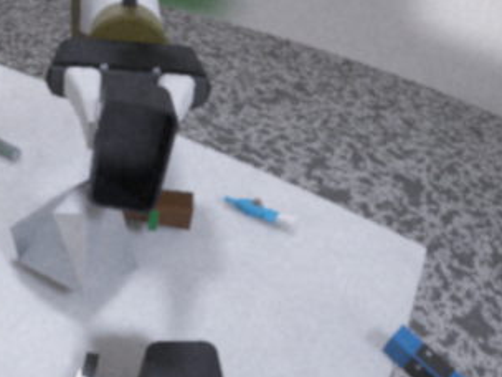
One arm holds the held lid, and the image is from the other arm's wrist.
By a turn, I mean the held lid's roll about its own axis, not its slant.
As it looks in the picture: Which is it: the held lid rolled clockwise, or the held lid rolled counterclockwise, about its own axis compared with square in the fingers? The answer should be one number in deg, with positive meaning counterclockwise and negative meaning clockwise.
-5
